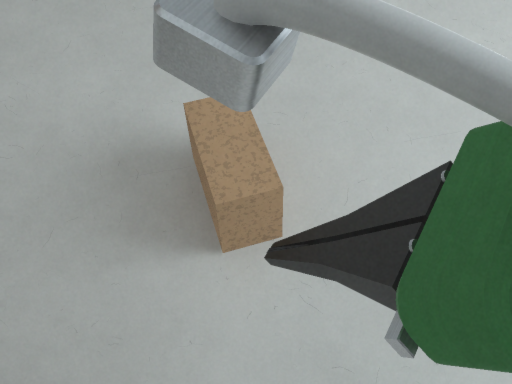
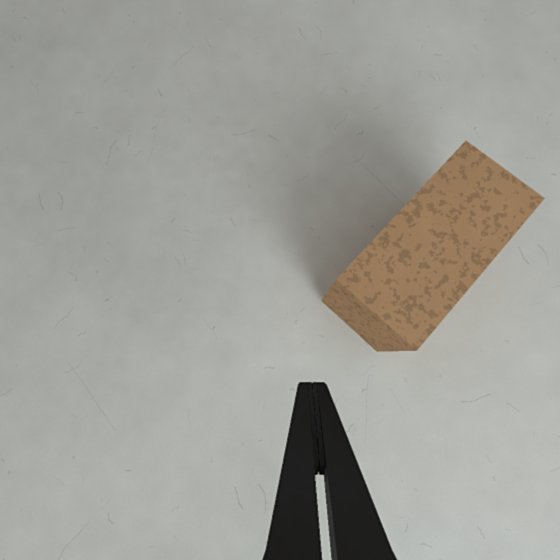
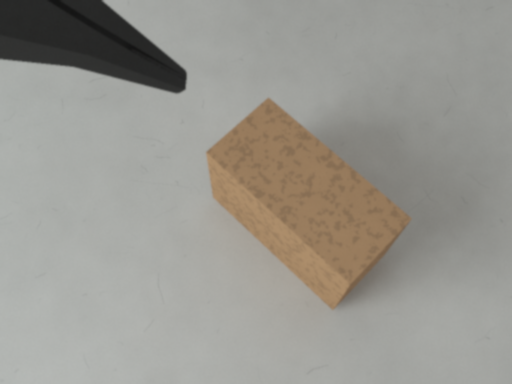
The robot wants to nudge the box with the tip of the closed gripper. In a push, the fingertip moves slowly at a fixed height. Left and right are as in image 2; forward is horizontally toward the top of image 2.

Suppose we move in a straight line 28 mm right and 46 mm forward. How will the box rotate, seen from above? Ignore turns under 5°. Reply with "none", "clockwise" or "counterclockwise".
clockwise

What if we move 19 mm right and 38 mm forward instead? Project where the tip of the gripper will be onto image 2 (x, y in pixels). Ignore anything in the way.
(357, 285)

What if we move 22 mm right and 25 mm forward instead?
(367, 317)

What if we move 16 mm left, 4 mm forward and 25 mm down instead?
(271, 370)

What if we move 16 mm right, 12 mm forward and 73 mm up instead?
(447, 355)
